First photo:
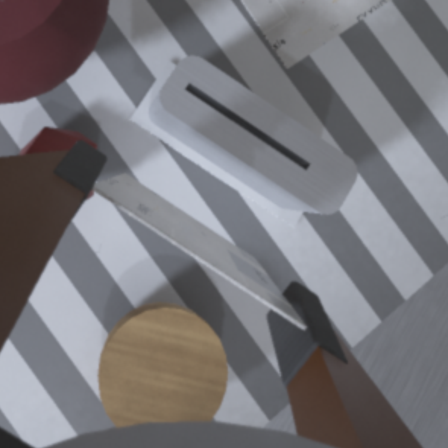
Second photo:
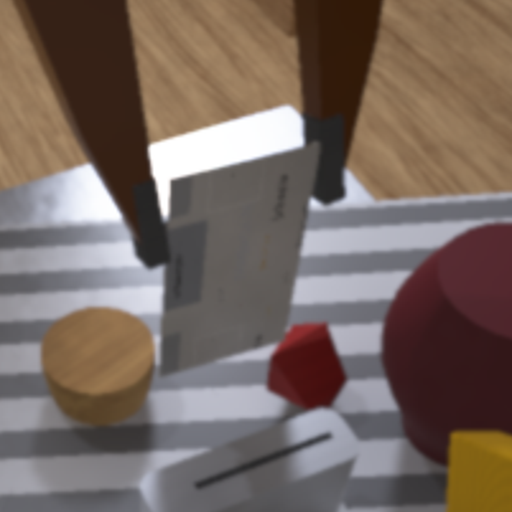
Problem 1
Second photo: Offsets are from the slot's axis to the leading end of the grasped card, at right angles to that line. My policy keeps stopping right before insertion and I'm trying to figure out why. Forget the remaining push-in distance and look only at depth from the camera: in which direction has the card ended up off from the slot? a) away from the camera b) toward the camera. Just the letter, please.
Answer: a
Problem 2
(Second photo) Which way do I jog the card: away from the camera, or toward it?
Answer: toward
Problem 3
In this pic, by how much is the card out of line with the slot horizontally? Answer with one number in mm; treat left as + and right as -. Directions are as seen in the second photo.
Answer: +20.6 mm
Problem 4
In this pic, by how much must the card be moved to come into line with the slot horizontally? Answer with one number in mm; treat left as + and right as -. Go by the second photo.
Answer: -20.6 mm
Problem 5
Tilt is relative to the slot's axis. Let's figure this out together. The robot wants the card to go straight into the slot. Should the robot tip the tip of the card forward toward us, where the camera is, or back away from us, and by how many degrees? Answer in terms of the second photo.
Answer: Back away from us, 7.9 degrees.
